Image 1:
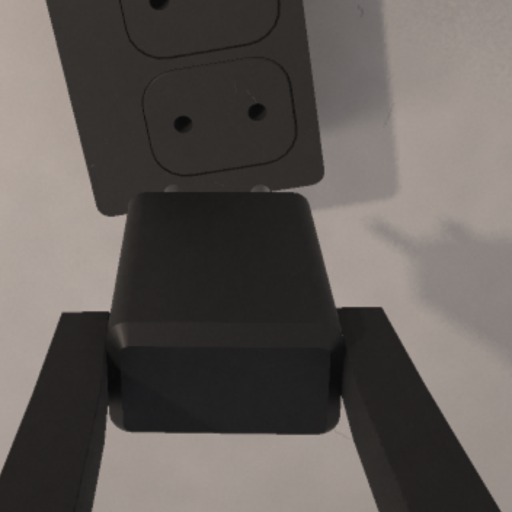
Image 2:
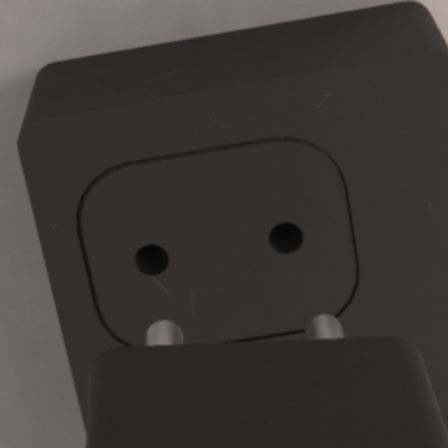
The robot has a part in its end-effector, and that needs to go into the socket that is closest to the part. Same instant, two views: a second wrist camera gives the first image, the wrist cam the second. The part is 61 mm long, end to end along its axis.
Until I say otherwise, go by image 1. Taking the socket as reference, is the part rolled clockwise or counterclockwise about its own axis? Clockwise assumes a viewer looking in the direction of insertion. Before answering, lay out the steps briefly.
Across its tip, its midline runs from (164, 192) to (269, 192)
Matched to the socket, that would run from (165, 200) to (269, 185)
So it's rolled about 9° clockwise
So: clockwise
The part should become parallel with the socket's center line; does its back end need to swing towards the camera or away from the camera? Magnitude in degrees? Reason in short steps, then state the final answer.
If it were straight, the part would be seen about 31° from end-on
It's seen about 28° from end-on
Its back end leans 31 - 28 = 3° towards the camera, so its tip points away from the camera
So: 3° away
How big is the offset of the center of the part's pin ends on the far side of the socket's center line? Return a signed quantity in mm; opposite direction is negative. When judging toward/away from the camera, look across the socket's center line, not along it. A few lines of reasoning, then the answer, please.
Image 1: tip at (216, 192), socket at (220, 118)
Image 2: tip at (243, 331), socket at (218, 249)
Let g be the gap along the axis, d the offset away from image 1's camera, and s the offset to the right in image 1
s ≈ -2.9 mm
In image 1 it looks 16.0 mm out along the axis: 0.43 g + 0.9 d + 0.01 s = 16.0
In image 2 it looks 9.9 mm out along the axis: 0.44 g - 0.9 d + 0.08 s = 9.9
Solving: g = 30.1 mm, d = 3.4 mm
So: +3.4
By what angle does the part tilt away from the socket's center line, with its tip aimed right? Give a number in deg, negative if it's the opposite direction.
+2
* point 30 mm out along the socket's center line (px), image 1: (228, 177)
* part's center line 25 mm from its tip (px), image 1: (219, 255)
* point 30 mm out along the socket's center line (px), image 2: (223, 358)
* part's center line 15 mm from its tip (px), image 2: (253, 402)
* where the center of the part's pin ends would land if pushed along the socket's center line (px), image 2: (236, 224)
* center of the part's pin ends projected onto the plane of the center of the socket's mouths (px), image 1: (210, 131)
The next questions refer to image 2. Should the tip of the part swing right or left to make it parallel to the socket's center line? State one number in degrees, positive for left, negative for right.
-2
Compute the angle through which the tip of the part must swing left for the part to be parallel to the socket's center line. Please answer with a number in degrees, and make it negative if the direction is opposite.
-2
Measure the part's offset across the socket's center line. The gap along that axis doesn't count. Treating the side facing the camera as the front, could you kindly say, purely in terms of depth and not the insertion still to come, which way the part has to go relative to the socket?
Toward the back
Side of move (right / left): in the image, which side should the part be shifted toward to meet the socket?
Left
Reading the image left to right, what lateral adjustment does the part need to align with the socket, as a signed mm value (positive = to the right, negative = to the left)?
-2.6 mm
